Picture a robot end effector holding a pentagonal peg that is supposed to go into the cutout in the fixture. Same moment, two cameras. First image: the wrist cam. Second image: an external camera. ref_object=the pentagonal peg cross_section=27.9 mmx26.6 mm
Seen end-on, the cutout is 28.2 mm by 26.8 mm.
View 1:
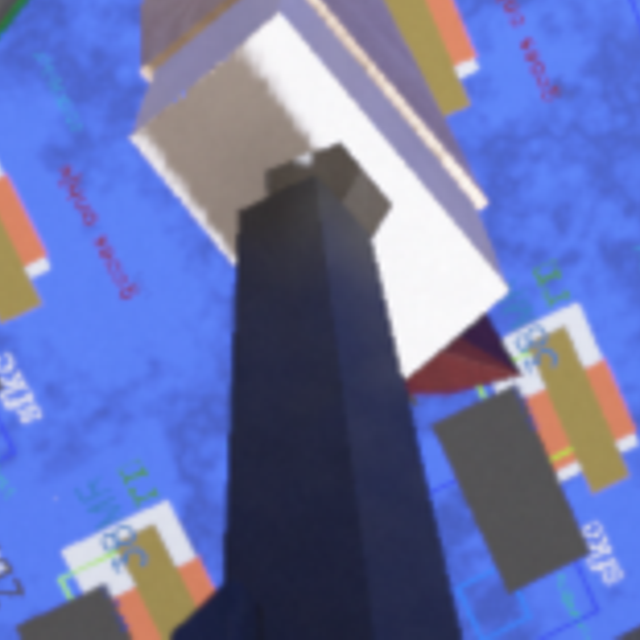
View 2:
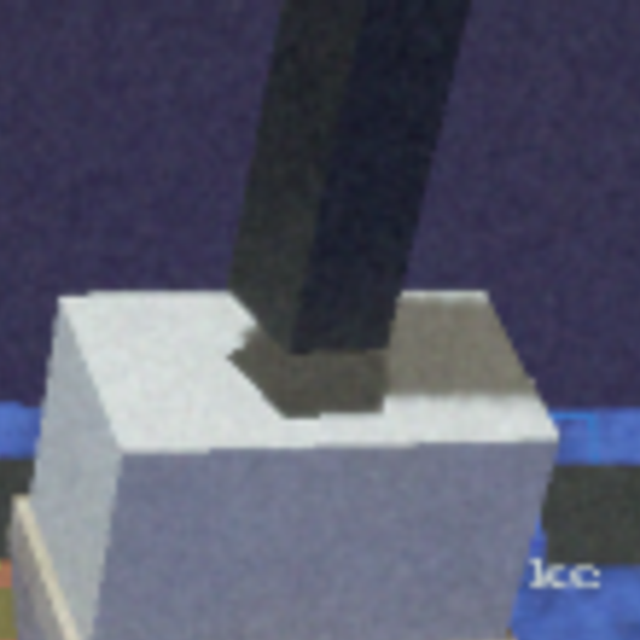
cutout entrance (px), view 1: (324, 209)
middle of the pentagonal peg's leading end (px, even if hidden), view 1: (300, 243)
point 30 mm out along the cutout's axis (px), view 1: (330, 283)
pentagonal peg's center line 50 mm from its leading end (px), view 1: (312, 389)
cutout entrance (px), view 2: (313, 371)
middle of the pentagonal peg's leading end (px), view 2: (313, 311)
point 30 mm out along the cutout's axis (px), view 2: (347, 210)
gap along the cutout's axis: 7.2 mm
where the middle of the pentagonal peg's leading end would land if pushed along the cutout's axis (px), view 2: (305, 348)
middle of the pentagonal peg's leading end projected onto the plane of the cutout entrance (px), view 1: (300, 227)
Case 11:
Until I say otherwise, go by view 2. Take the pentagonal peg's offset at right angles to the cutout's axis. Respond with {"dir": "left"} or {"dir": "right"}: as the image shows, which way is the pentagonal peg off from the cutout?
{"dir": "left"}
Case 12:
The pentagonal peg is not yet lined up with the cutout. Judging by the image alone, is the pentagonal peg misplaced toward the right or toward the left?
Toward the left
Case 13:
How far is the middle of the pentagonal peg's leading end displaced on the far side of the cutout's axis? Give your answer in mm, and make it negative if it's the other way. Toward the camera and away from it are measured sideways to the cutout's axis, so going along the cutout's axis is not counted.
5.9
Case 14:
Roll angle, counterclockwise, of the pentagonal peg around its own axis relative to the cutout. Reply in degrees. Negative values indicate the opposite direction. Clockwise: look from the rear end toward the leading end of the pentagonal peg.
3
